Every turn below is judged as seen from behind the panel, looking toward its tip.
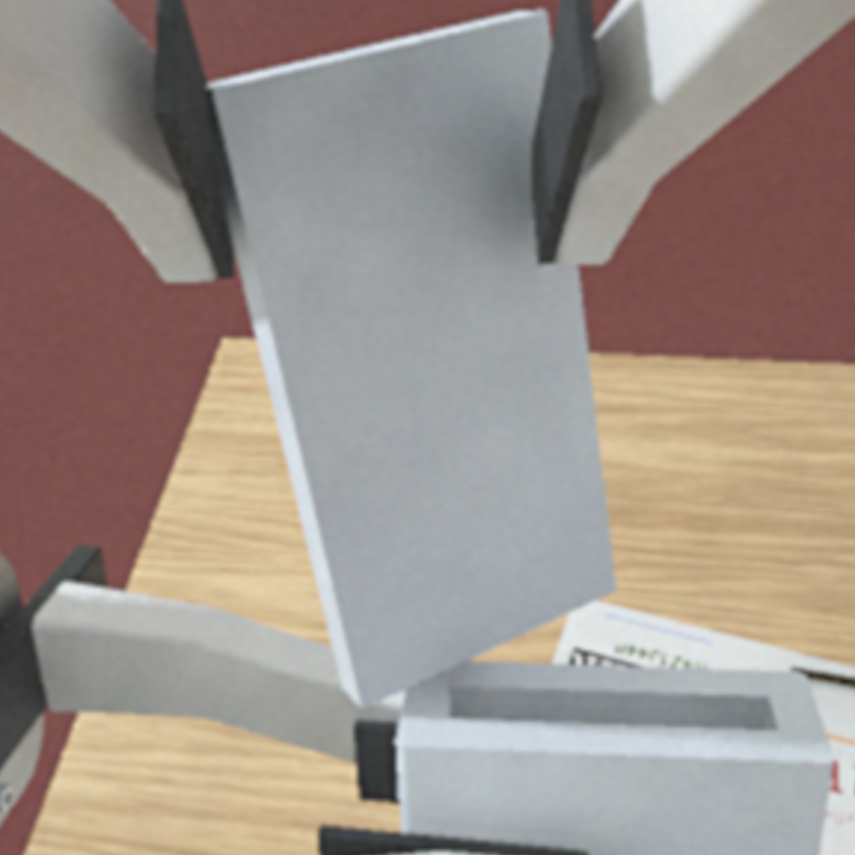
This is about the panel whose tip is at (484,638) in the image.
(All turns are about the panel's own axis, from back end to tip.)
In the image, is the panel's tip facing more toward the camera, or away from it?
Away
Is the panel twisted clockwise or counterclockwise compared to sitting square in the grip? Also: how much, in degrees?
Counterclockwise, 25.6 degrees
